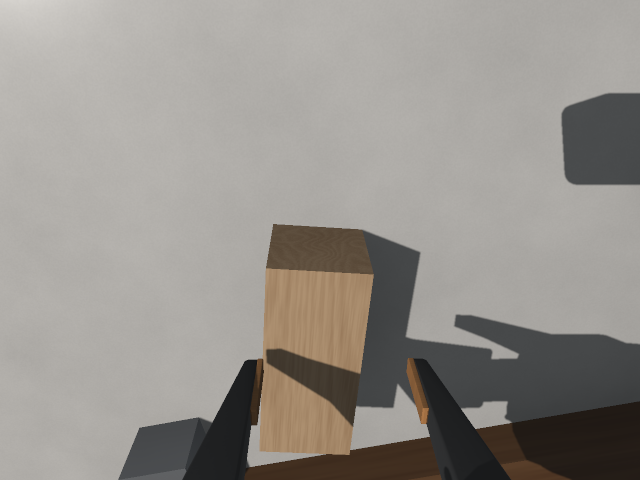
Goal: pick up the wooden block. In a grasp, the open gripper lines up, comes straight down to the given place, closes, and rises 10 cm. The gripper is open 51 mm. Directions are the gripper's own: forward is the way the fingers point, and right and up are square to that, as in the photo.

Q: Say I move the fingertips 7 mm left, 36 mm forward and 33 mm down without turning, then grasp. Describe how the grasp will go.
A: It's held firmly, and lifts cleanly.

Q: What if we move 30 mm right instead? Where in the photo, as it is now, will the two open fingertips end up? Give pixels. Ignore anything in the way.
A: (349, 364) and (491, 363)

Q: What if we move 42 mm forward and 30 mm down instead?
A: (273, 359) and (385, 359)
